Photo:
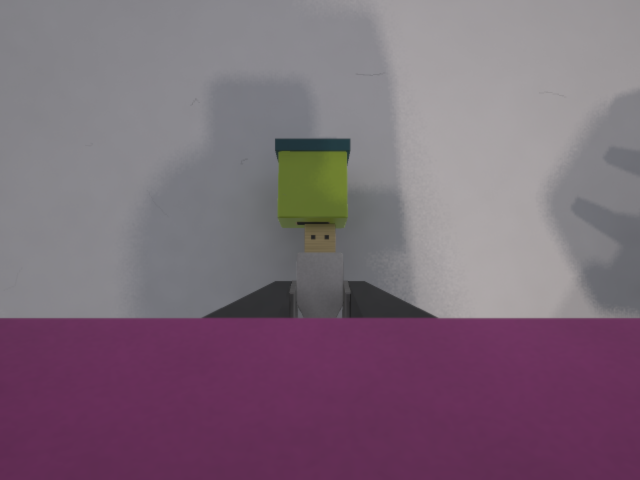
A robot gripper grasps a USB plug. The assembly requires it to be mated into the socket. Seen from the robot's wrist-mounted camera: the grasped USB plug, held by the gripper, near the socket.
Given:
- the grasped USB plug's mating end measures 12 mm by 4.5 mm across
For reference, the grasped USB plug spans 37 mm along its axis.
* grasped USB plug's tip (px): (319, 224)
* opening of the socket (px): (312, 223)
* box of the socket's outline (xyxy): [296, 221, 328, 224]
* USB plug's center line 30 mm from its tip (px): (319, 300)
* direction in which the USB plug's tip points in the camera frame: [0.00, -0.98, 0.21]
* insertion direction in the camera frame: [0.00, -0.98, 0.18]

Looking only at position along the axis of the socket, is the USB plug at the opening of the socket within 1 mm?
yes
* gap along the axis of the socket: 0.0002 m
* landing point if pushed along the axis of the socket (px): (319, 224)
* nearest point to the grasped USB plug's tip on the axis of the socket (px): (312, 223)

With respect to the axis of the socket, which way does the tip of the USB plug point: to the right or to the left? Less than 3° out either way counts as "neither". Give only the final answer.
neither

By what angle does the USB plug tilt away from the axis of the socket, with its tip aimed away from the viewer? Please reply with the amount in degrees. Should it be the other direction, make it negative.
2
